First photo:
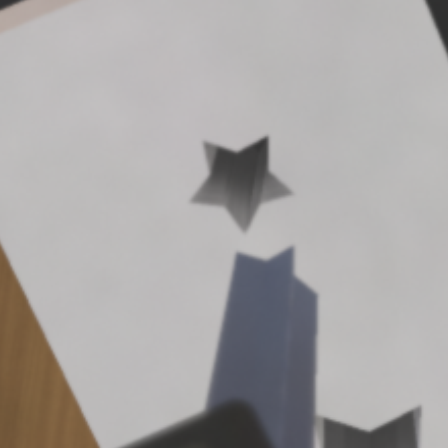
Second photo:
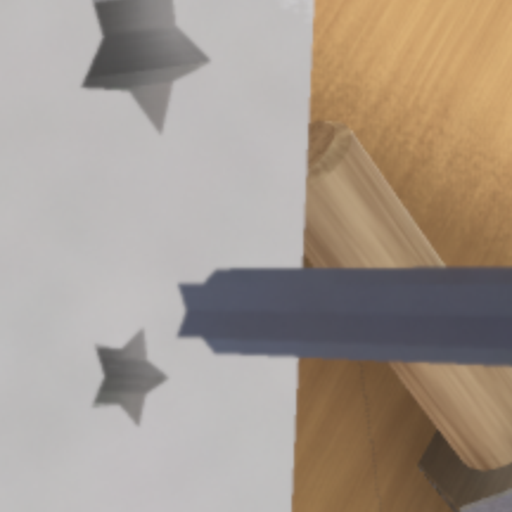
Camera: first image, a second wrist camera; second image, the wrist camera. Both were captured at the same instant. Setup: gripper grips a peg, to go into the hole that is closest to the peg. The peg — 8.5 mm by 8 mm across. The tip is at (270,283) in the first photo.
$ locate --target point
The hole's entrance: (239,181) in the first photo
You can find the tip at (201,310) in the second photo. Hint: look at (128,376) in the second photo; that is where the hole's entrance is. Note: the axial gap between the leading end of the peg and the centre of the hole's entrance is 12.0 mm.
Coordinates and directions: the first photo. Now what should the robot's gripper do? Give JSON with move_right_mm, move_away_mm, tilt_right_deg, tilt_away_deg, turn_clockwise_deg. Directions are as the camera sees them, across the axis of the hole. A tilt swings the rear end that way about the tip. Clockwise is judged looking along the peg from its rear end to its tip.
{"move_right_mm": -4.3, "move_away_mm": -5.5, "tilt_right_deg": 0, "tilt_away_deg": 0, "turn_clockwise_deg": 2}

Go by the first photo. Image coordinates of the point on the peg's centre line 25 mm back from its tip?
(255,407)

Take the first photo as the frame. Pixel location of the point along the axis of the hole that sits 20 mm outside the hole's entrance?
(225,249)

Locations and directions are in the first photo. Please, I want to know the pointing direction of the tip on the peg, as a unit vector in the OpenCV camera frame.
[0.00, -0.19, 0.98]

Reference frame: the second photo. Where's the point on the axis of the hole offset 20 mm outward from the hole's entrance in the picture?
(260,384)

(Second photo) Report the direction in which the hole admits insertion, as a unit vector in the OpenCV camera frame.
[-0.76, -0.02, 0.65]

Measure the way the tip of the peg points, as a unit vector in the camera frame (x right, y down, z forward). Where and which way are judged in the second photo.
[-0.76, -0.02, 0.64]

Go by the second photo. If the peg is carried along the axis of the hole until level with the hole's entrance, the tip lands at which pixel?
(125,309)

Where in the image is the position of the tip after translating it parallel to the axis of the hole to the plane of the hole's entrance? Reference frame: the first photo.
(274,240)

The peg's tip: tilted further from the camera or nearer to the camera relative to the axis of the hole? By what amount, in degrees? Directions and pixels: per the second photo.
Nearer, 0.3 degrees

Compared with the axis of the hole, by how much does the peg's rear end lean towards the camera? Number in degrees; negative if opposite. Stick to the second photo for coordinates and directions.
-0.3
